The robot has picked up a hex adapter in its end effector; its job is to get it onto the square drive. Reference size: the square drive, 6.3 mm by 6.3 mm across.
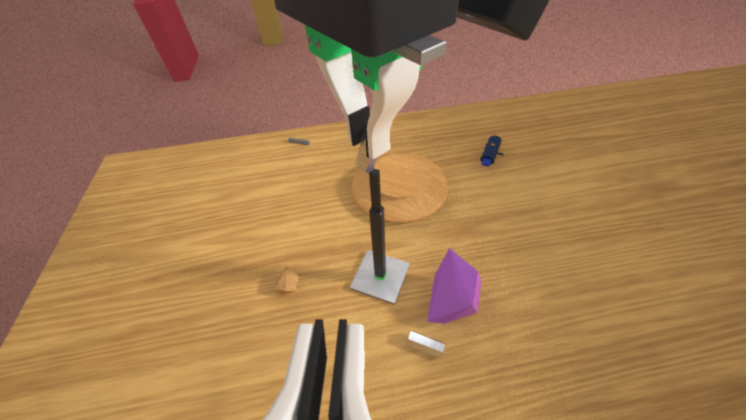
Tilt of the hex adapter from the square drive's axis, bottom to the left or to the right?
left

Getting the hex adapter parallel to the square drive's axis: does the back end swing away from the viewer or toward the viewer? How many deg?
2° away

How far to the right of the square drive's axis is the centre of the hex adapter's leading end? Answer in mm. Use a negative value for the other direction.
-7.4

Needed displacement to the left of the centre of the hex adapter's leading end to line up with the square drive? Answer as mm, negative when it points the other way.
-7.4

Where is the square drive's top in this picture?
x=374, y=171

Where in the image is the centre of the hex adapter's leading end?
x=363, y=166

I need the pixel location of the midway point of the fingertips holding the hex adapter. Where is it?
x=369, y=146

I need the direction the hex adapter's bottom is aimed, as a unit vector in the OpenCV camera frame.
[-0.23, 0.61, 0.75]

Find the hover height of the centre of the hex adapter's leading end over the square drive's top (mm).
2.0

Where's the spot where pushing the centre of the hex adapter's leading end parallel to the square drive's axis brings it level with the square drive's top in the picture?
x=364, y=168

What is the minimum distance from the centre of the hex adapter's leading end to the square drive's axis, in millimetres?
8.3
